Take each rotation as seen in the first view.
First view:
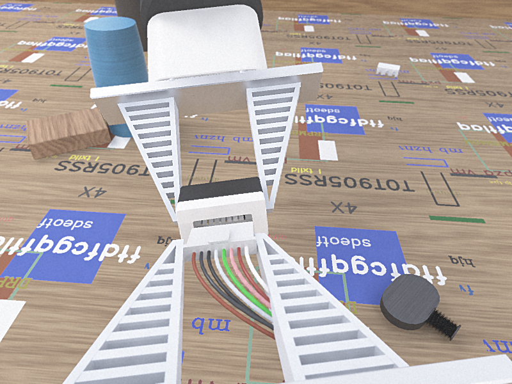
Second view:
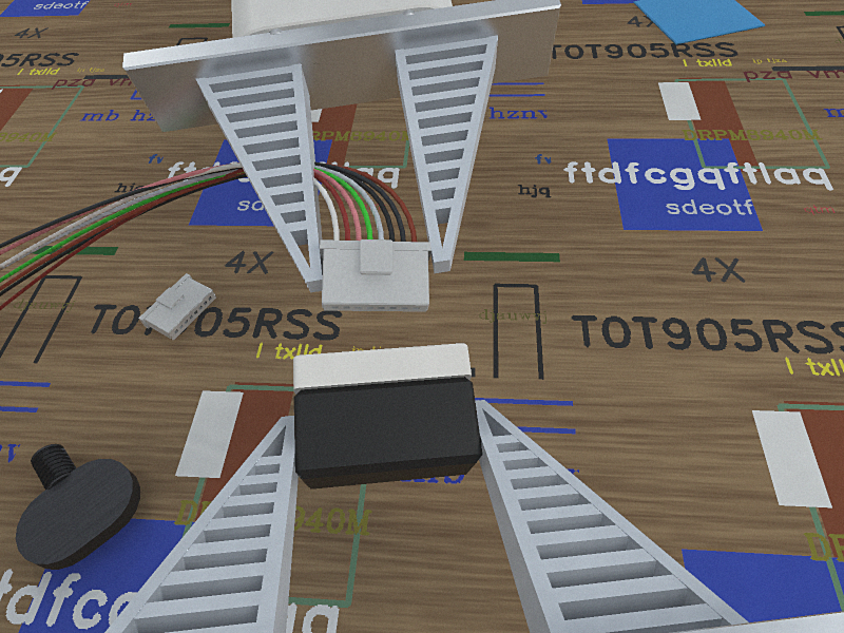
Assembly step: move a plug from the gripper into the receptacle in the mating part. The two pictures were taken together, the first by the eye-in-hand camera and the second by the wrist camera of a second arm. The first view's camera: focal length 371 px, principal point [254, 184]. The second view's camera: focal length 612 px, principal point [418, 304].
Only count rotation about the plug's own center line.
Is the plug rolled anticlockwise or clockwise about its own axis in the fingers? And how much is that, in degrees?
anticlockwise, 6.4°
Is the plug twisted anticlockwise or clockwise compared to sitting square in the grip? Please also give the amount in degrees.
anticlockwise, 6.4°
